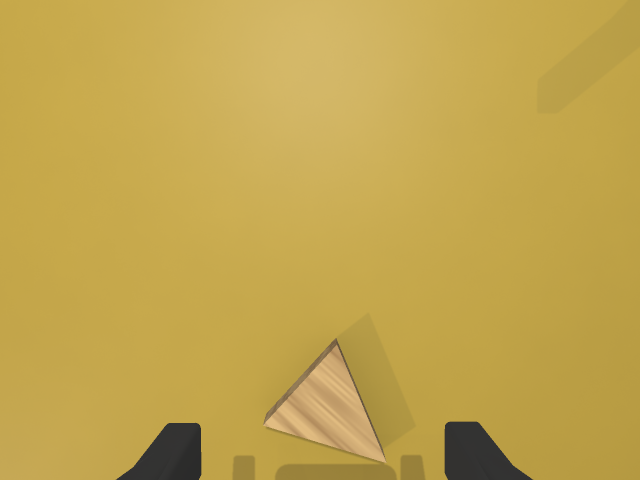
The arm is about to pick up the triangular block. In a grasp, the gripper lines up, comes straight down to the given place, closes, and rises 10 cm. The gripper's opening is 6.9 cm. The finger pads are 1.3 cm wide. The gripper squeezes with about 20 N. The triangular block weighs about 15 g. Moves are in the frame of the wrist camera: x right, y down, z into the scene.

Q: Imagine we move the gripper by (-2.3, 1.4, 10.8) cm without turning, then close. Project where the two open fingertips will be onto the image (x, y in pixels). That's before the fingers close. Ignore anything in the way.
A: (213, 379) and (343, 378)

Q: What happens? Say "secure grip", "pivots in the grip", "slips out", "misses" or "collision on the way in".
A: collision on the way in
